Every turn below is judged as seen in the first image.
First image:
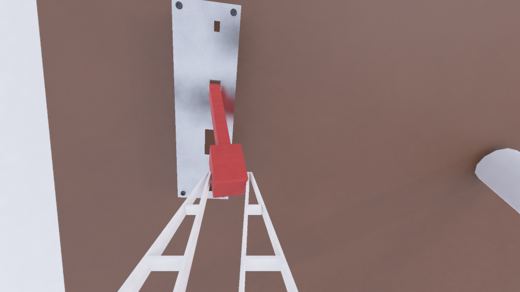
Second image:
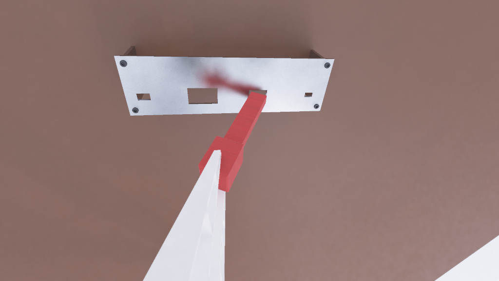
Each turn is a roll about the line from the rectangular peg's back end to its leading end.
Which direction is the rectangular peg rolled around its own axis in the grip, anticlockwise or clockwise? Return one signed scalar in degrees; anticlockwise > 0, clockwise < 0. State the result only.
-11
